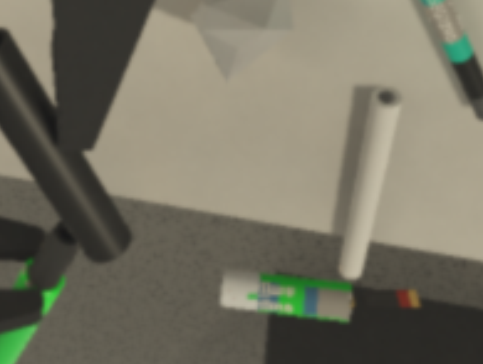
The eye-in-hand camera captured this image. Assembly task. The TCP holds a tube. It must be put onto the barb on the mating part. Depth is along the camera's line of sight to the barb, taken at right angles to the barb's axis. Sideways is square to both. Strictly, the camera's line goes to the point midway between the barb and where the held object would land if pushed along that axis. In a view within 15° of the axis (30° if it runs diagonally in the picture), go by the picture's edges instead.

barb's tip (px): (68, 232)
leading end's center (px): (109, 244)
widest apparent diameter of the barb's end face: 29 px
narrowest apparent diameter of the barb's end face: 24 px
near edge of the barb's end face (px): (62, 242)
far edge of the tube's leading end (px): (118, 224)
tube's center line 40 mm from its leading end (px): (20, 107)
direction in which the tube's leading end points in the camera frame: [0.41, 0.70, 0.59]
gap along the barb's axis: 5.7 mm
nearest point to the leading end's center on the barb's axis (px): (76, 219)
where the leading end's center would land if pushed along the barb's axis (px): (100, 256)
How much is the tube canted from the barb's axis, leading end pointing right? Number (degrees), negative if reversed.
45
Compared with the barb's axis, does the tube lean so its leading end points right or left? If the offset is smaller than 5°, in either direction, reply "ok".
right
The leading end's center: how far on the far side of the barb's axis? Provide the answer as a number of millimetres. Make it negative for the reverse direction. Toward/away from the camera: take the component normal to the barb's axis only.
-0.9
